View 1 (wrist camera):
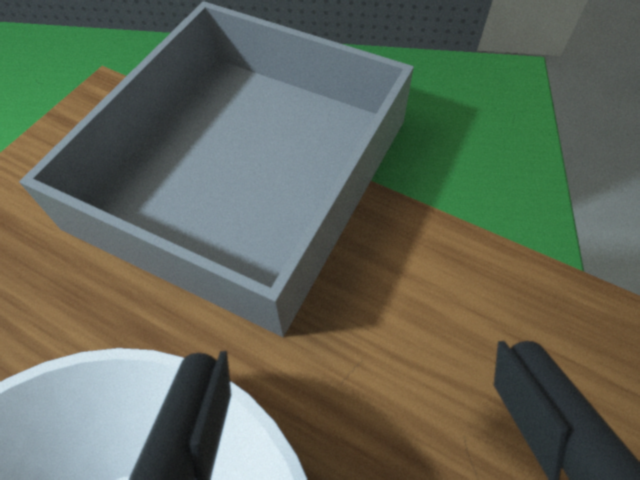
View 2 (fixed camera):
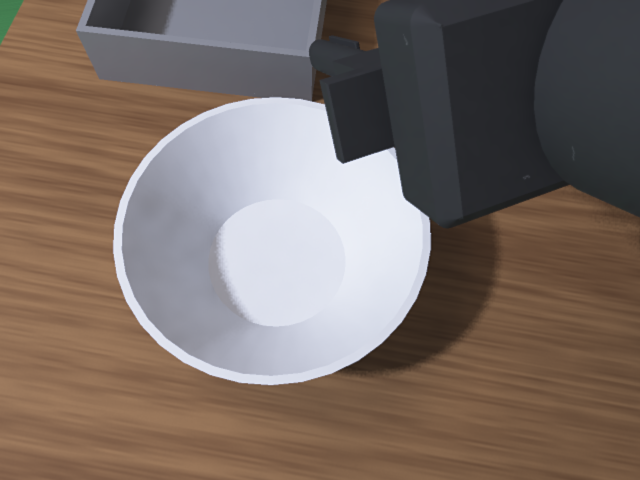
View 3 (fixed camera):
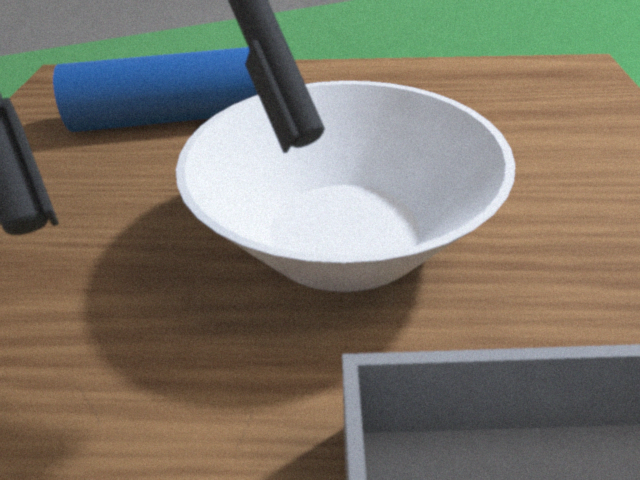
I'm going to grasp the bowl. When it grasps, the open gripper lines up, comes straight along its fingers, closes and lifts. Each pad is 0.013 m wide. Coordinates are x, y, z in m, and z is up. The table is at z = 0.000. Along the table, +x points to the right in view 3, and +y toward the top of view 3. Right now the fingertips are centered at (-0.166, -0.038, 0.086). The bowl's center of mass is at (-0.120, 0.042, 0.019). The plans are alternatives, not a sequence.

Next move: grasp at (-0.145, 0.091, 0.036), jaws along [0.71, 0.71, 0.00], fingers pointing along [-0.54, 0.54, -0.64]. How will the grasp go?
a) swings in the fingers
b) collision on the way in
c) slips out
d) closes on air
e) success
b

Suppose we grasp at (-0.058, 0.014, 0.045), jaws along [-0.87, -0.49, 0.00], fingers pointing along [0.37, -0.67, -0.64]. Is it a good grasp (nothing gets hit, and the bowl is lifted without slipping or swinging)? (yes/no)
no

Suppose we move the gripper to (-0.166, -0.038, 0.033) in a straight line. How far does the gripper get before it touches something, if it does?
About 0.038 m
